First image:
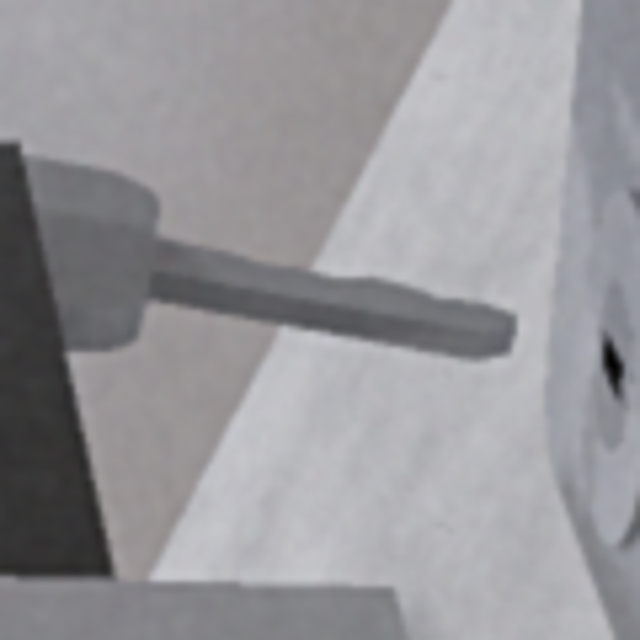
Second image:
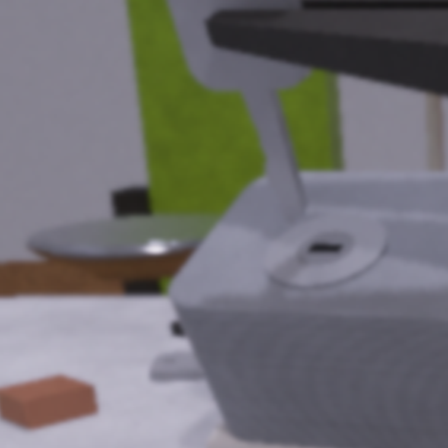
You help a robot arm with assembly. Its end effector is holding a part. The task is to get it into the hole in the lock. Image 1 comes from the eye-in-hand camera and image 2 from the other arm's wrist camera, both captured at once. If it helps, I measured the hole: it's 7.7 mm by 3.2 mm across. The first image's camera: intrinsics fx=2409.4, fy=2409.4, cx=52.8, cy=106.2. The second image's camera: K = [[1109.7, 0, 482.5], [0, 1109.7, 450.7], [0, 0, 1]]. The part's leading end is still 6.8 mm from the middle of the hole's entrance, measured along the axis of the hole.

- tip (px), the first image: (513, 334)
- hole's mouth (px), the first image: (613, 365)
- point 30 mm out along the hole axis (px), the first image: (217, 346)
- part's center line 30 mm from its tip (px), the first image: (135, 263)
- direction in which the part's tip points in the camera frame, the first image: [0.98, 0.18, -0.03]
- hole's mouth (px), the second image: (325, 248)
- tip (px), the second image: (294, 220)
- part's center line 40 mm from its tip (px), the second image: (240, 28)
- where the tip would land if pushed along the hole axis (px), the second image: (303, 247)
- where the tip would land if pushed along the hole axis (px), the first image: (600, 338)
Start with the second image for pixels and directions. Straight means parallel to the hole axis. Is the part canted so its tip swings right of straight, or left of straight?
Left
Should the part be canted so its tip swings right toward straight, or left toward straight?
Right
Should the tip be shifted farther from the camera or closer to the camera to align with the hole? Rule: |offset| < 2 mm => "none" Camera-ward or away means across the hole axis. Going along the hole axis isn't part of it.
closer
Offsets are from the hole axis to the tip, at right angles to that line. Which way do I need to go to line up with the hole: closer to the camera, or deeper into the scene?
Closer to the camera.
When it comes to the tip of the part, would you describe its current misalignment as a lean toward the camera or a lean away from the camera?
Toward
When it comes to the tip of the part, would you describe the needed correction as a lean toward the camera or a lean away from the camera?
Away
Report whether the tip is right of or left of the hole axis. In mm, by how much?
left, 4.5 mm
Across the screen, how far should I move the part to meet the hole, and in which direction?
4.5 mm to the right
